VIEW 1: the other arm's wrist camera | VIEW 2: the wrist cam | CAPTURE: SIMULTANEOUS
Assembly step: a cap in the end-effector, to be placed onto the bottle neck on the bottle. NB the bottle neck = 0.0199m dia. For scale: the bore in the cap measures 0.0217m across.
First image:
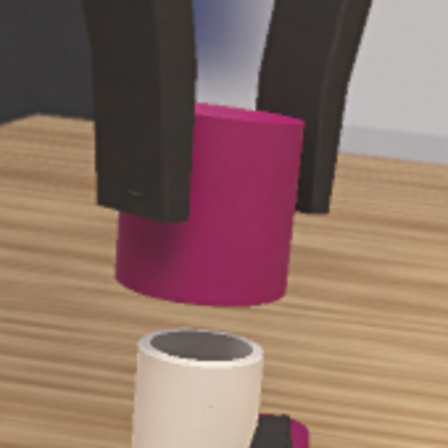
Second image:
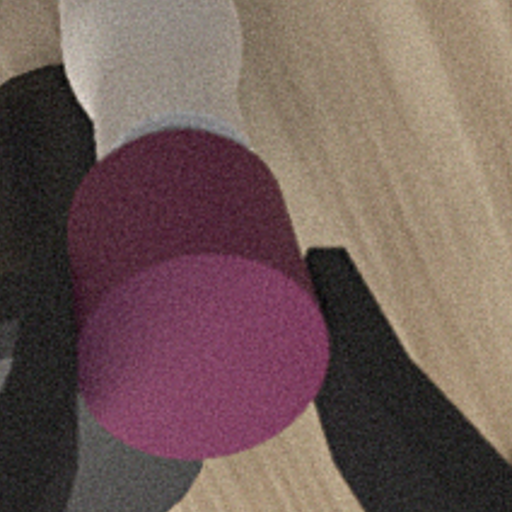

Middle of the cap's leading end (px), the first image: [201, 284]
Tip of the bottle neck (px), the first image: [202, 345]
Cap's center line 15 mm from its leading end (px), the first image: [209, 189]
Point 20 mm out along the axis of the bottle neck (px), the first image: [212, 223]
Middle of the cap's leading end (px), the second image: [176, 225]
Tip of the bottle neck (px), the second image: [179, 181]
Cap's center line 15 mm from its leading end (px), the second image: [189, 296]
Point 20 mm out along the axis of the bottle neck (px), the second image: [196, 269]
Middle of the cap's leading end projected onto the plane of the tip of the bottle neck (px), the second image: [168, 182]
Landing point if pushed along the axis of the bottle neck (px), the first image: [196, 346]
